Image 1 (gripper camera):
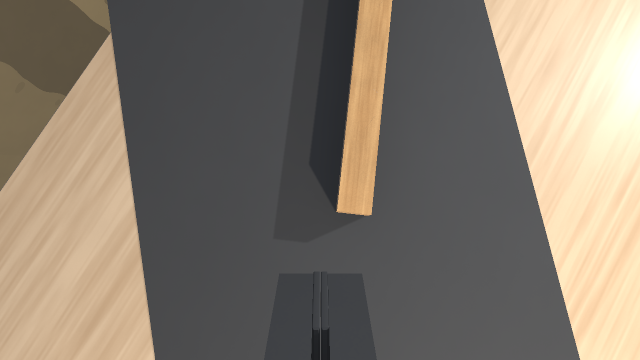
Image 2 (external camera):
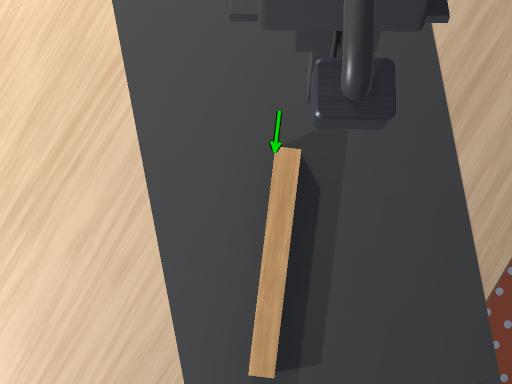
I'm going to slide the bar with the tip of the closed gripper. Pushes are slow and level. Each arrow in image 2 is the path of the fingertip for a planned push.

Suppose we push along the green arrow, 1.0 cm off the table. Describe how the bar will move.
It slides along with almost no turn.

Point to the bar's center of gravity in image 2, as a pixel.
[274, 261]
